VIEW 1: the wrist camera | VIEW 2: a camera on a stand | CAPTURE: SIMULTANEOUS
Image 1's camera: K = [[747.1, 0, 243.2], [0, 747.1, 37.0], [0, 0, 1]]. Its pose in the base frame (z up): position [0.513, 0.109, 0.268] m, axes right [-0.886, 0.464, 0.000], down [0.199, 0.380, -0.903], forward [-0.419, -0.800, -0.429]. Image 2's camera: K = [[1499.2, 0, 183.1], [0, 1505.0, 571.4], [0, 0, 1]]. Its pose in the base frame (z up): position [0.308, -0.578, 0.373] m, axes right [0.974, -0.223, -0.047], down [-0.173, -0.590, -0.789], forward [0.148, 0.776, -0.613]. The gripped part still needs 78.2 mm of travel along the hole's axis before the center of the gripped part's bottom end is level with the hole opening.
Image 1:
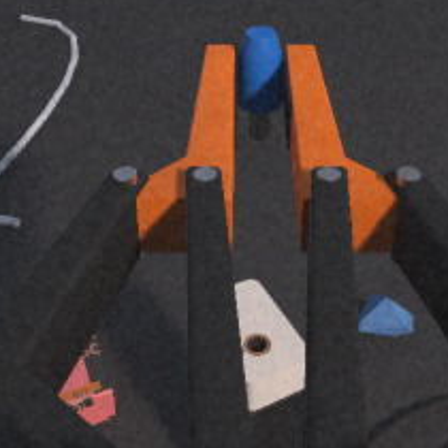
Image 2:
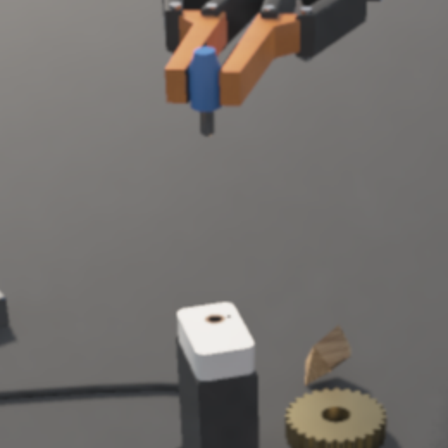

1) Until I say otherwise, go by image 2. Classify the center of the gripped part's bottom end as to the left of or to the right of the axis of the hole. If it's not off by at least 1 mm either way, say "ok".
ok
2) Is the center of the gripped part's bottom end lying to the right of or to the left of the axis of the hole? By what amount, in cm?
0.01 cm left
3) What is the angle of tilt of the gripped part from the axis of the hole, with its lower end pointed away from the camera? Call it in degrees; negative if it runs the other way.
0
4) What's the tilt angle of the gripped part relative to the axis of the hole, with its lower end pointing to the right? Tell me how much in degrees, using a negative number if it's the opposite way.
0
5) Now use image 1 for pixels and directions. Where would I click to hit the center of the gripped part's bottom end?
(259, 137)
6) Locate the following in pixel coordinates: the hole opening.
(257, 344)
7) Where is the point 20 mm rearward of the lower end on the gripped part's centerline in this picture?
(260, 72)
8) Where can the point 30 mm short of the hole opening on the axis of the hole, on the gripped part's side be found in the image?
(257, 272)
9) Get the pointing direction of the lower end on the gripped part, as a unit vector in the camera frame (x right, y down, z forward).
[0.00, 0.90, 0.43]
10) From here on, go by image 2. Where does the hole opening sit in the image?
(215, 319)
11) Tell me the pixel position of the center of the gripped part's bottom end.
(207, 134)
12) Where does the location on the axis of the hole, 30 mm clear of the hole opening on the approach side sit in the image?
(212, 251)
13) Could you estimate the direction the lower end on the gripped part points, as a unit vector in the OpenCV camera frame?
[0.05, 0.79, 0.61]
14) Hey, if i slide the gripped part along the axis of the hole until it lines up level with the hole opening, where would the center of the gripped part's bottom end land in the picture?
(214, 319)
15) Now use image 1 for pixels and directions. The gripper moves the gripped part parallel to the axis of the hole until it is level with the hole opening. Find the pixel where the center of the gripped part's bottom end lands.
(257, 344)
